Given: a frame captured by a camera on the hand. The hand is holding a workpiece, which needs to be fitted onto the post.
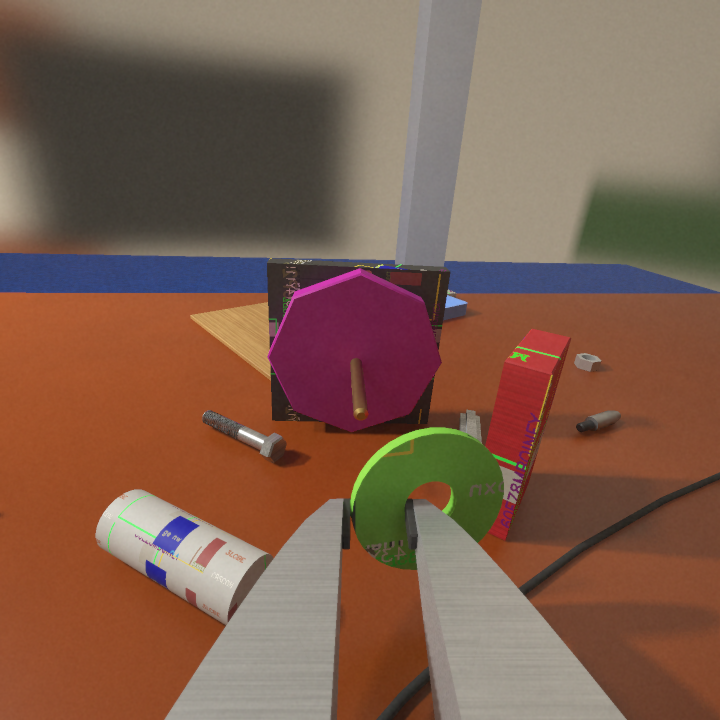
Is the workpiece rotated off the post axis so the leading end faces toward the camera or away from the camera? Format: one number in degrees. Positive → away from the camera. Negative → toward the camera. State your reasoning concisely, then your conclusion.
Leading end at (426, 497)
10 mm back along its center line: (437, 517)
If it were straight, that would be at (432, 521)
The difference has a component of 2.4 px toward the camera
At about 2.49 px/mm, that's 2.4 / 2.49 = 1.0 mm
Its back end leans asin(1.0 / 10) = 6° that way, so its leading end points away from the camera
Answer: +6

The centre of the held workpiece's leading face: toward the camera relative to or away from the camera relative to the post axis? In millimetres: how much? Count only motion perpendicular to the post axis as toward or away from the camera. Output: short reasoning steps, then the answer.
Leading end at (426, 497), post at (361, 416)
Gap along the axis ≈ 45.5 mm
Pushed straight on, it lands at (404, 417)
Its miss has a component of 9.2 px away from the camera
Scale that way ≈ 2.04 px/mm
Offset = 9.2 / 2.04 = 4.5 mm
Answer: 4.5 mm away

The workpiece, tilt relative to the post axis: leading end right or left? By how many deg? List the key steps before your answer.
Leading end at (426, 497)
10 mm back along its center line: (437, 517)
If it were straight, that would be at (432, 521)
The difference has a component of 5.9 px right
At about 3.42 px/mm, that's 5.9 / 3.42 = 1.7 mm
Its back end leans asin(1.7 / 10) = 10° that way, so its leading end points left
Answer: 10 degrees left
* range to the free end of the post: 17.3 cm
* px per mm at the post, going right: 2.4
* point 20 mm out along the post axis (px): (363, 445)
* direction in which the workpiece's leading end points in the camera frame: [-0.20, -0.30, 0.93]
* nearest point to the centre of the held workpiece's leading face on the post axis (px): (368, 495)
